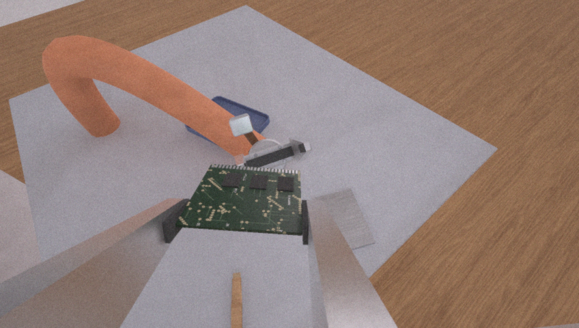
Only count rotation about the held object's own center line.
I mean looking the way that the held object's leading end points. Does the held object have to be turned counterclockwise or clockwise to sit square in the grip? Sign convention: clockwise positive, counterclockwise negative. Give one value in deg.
-4
